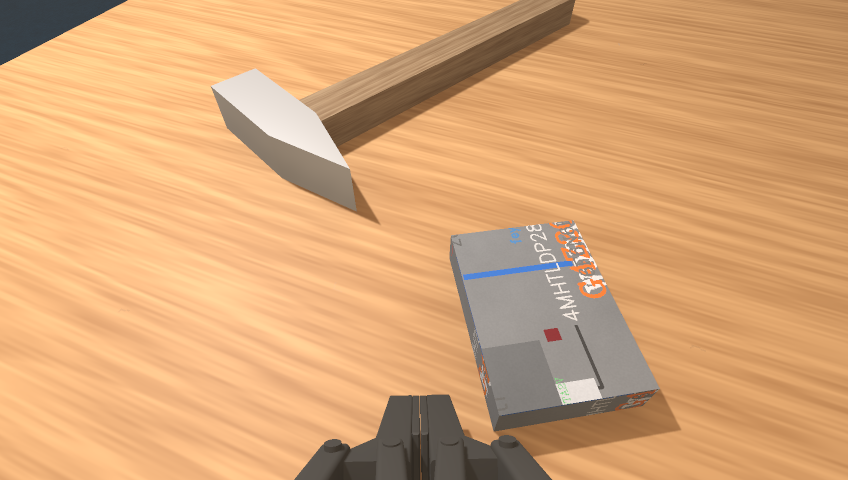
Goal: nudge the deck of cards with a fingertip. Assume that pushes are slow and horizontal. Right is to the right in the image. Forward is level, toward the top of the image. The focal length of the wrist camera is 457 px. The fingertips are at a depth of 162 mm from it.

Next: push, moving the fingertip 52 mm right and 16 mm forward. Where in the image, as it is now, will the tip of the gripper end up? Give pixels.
[558, 376]

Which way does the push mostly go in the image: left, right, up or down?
right

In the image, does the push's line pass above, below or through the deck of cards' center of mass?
Below it

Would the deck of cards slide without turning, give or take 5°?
No

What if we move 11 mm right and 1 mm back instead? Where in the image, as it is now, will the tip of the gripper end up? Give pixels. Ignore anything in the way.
[450, 422]

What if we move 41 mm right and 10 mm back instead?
[540, 448]
